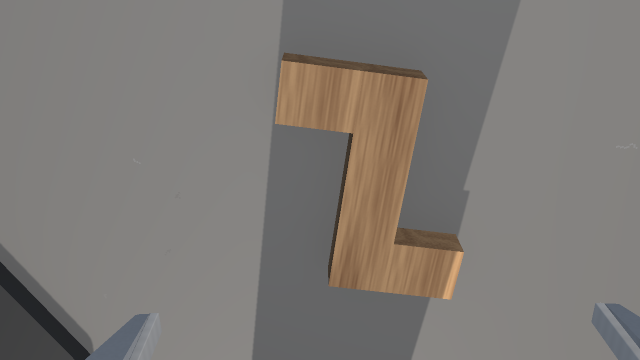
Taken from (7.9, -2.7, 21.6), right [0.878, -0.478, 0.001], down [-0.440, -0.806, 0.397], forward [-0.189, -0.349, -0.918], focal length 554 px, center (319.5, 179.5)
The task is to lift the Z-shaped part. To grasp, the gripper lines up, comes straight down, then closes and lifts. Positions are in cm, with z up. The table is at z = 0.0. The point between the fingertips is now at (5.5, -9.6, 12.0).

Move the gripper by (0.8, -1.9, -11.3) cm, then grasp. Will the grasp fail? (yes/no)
no

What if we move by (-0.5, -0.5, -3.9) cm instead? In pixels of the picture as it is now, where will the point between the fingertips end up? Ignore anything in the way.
(356, 250)

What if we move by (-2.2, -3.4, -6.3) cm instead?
(344, 297)

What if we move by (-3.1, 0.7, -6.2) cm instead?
(262, 218)

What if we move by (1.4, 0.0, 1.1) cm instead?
(446, 324)

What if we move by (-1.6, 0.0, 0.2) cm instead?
(308, 352)
